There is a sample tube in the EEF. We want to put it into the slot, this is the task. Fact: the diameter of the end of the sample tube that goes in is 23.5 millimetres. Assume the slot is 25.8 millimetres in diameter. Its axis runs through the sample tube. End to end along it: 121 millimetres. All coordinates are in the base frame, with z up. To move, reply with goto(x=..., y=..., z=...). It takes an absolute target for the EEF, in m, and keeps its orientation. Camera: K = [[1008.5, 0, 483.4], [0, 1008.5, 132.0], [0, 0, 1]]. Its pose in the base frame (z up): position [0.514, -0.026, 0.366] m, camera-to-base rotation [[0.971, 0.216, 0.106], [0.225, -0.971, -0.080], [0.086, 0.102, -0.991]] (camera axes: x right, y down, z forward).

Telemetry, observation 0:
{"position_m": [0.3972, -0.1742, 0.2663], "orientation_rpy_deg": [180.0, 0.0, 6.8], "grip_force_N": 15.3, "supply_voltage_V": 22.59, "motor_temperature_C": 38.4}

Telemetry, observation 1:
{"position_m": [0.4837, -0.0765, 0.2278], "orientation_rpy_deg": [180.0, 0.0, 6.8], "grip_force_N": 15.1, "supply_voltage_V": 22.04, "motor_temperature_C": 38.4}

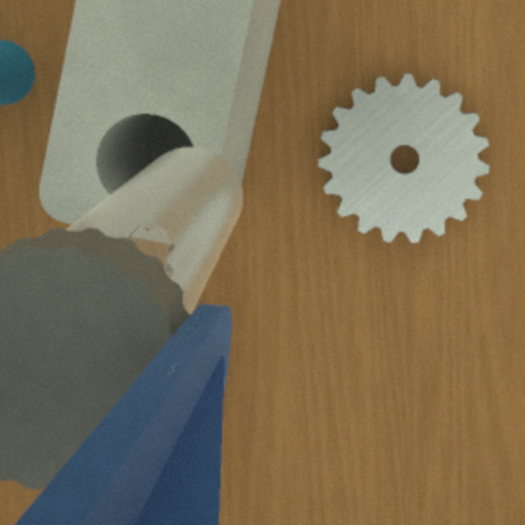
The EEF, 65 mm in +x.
goto(x=0.5487, y=-0.0765, z=0.2278)
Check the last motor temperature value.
38.4 C
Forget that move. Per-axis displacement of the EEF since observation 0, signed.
[0.0865, 0.0977, -0.0385]
